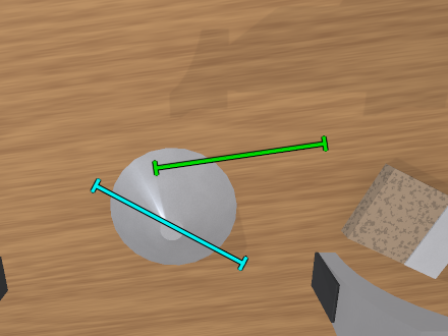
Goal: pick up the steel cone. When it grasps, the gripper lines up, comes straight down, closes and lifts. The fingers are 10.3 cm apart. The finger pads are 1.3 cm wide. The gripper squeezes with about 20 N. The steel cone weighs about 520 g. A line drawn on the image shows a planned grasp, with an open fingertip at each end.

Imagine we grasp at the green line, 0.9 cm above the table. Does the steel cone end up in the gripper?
No.
